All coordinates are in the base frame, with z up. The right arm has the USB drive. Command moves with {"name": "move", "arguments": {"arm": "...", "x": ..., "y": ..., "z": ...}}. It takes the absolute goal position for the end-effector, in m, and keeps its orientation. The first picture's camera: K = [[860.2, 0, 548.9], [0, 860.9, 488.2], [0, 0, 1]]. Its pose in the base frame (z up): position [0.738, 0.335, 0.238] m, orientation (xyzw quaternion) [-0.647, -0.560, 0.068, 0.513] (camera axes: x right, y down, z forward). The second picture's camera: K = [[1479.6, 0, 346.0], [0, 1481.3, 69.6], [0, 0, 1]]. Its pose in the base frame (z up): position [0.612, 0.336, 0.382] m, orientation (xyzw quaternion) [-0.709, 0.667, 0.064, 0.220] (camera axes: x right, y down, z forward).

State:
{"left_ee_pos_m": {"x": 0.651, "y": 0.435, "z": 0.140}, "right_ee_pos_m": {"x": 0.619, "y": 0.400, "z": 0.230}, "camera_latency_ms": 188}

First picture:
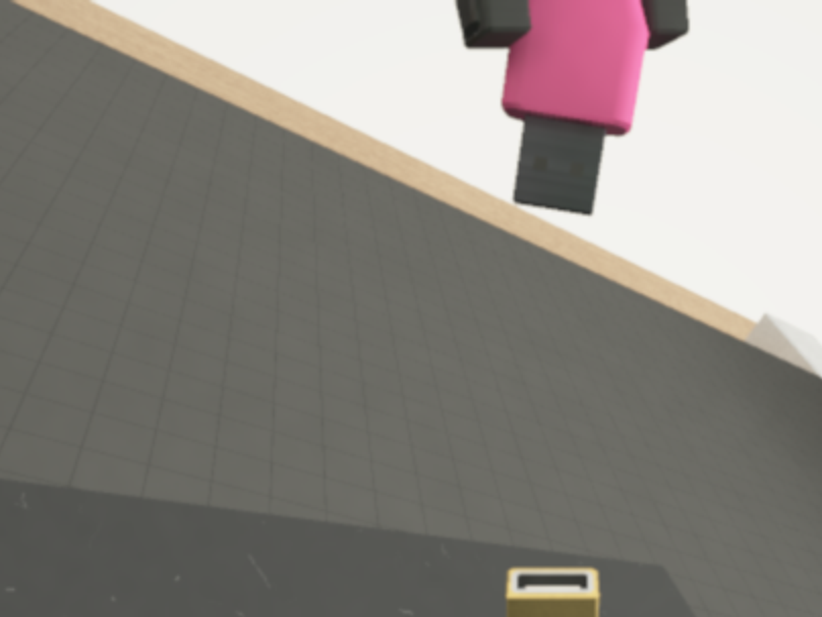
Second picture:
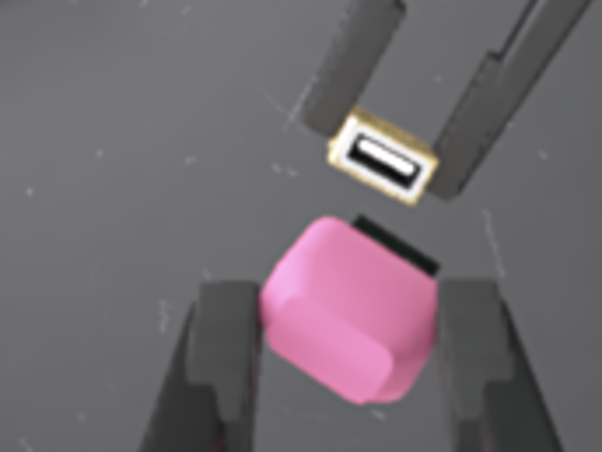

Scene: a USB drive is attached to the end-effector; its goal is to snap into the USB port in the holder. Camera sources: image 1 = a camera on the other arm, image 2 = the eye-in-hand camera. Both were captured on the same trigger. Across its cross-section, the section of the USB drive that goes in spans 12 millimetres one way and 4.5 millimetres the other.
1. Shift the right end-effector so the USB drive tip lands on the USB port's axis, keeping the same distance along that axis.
{"name": "move", "arguments": {"arm": "right", "x": 0.622, "y": 0.399, "z": 0.230}}
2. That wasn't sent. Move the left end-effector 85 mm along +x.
{"name": "move", "arguments": {"arm": "left", "x": 0.736, "y": 0.435, "z": 0.140}}
